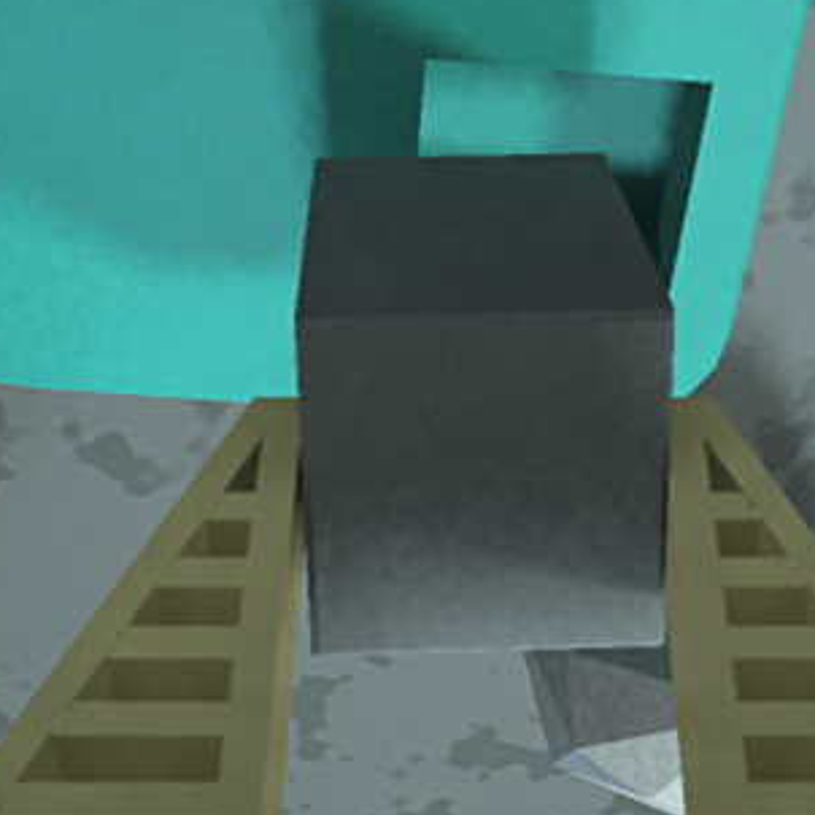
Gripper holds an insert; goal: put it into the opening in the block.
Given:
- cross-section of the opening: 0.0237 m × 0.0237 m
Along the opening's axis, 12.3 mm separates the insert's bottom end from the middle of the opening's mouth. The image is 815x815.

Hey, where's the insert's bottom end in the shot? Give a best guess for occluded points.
x=461, y=291
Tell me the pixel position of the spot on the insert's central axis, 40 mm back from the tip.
x=486, y=483
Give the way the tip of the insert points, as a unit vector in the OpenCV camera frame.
[-0.05, -0.40, 0.91]
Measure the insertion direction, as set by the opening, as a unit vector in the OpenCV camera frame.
[0.00, -0.71, 0.71]
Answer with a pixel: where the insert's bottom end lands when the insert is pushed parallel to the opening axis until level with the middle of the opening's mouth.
x=462, y=202
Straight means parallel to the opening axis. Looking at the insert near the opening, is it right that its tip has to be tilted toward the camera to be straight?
Yes
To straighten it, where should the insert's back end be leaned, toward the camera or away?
It should be leaned away from the camera.
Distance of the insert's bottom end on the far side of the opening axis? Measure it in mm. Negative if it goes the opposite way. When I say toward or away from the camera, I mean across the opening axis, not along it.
1
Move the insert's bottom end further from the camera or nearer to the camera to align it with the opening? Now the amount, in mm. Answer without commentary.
nearer, 1 mm
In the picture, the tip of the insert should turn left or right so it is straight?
right
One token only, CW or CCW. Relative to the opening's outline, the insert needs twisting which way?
CW
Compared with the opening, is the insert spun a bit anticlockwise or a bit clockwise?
anticlockwise
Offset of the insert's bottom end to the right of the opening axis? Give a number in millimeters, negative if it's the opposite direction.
-8
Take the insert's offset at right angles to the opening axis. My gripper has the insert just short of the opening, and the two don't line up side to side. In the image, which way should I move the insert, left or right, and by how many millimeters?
Right, 8 mm
